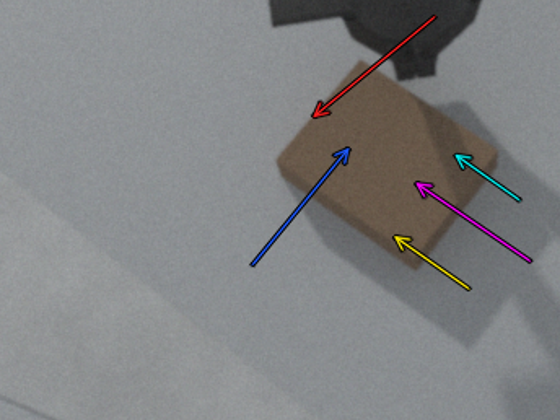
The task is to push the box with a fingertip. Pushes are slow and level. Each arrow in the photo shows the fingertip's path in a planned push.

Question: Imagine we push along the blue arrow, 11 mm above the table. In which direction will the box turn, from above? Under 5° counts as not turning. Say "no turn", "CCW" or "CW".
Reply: CW
